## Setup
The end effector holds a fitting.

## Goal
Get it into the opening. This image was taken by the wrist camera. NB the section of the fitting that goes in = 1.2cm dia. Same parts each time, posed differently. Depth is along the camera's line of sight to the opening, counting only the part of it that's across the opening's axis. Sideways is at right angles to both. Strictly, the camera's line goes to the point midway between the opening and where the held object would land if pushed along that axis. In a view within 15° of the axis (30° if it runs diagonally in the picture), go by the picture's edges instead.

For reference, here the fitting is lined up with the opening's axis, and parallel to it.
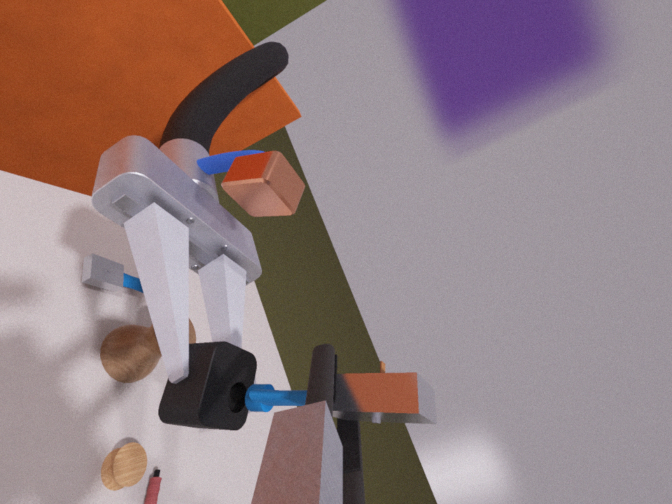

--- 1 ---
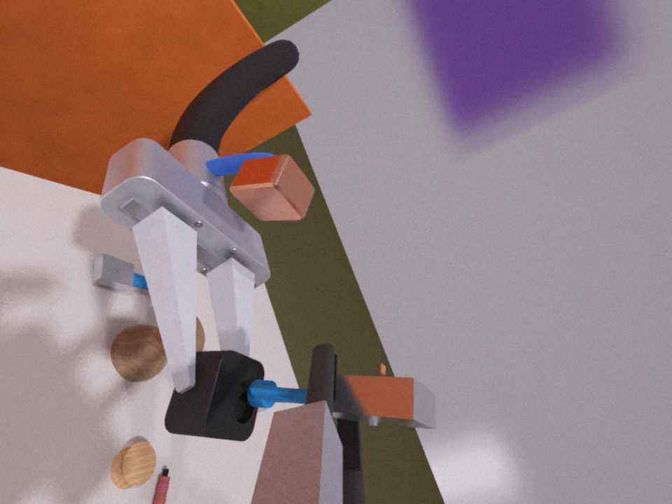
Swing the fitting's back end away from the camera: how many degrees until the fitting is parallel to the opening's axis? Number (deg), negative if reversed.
2
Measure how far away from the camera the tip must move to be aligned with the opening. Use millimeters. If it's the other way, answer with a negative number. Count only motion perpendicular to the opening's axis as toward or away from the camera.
-1.4

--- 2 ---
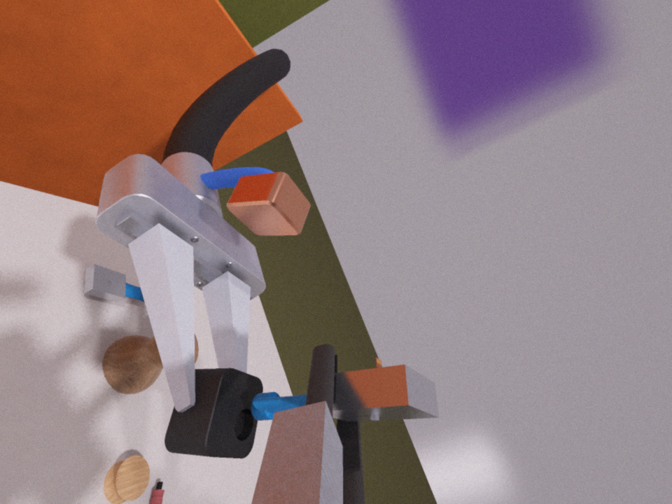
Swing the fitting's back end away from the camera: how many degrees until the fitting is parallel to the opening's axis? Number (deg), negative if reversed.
7
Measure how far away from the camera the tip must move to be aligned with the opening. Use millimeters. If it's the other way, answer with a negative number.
-0.3

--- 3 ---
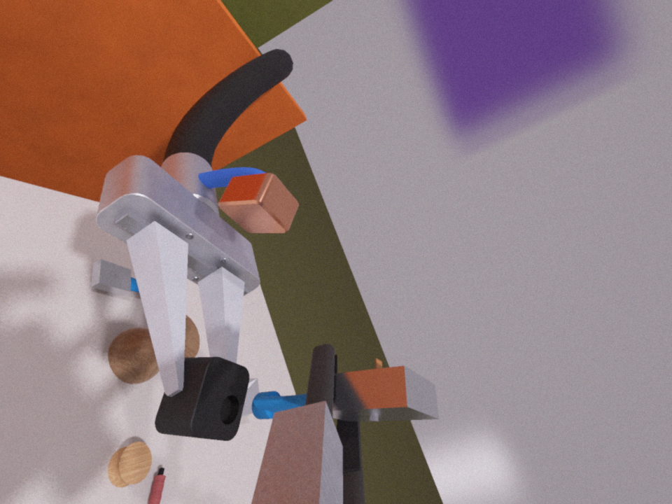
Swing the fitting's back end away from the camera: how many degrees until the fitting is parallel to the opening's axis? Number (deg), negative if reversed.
7
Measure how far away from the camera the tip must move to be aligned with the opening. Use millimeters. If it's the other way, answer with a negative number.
2.7

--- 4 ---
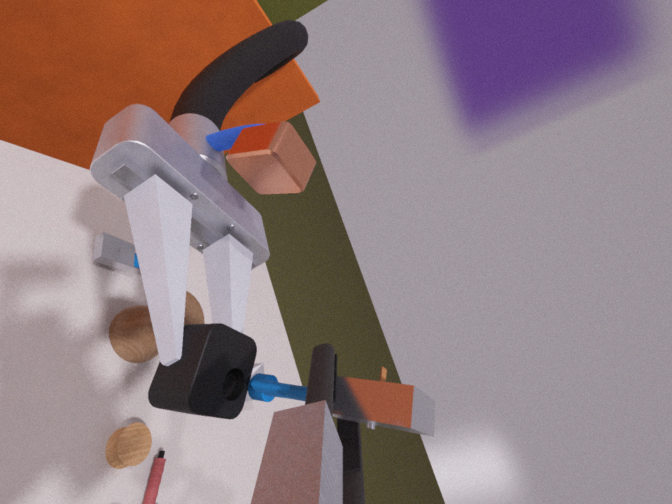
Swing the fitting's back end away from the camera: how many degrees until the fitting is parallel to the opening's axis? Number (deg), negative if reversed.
2
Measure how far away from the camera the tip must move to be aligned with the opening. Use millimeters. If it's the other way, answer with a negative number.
-15.0

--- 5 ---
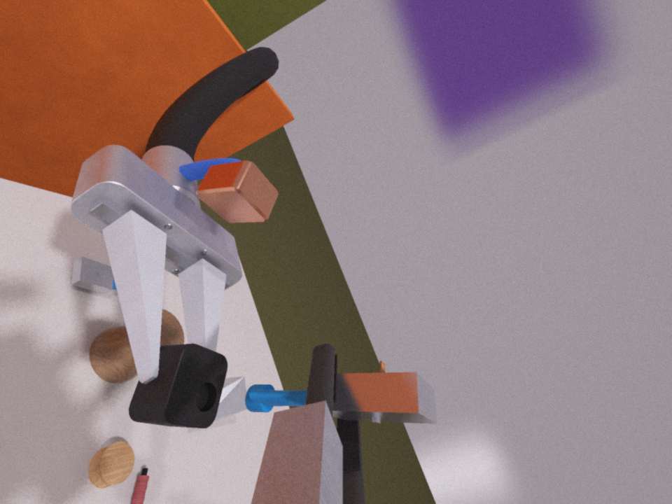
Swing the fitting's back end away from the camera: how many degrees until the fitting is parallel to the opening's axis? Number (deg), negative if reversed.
0
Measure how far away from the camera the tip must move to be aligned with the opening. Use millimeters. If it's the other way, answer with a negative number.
0.1

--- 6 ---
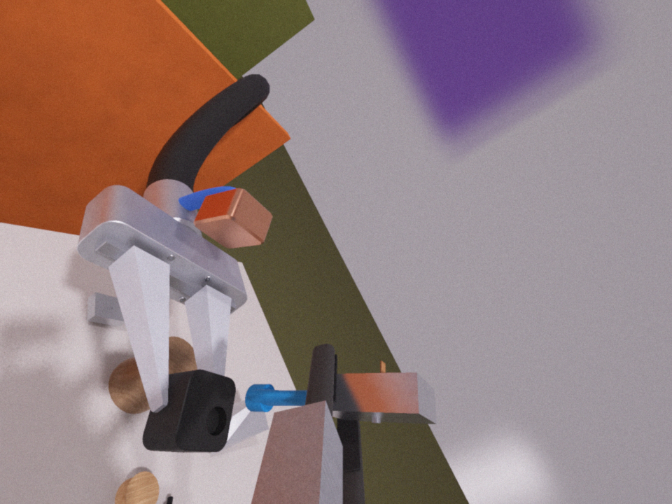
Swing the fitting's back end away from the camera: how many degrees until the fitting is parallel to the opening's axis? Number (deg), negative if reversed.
-4
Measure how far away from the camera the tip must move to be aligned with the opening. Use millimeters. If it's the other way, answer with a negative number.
8.4

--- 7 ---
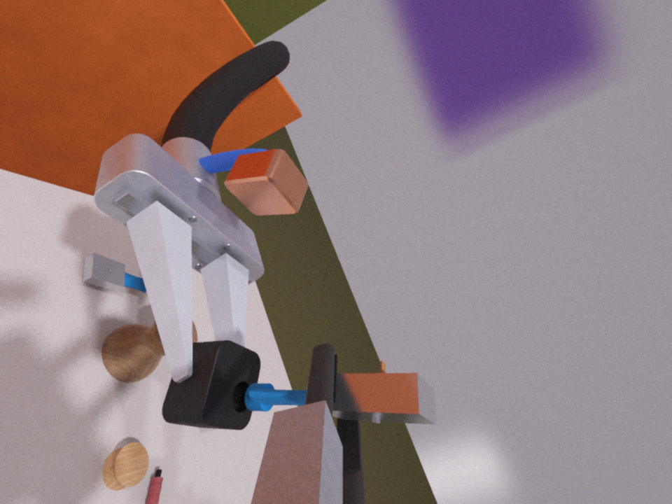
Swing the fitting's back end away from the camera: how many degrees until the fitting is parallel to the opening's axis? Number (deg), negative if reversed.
0
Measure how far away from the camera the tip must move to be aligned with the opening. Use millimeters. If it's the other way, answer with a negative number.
0.0
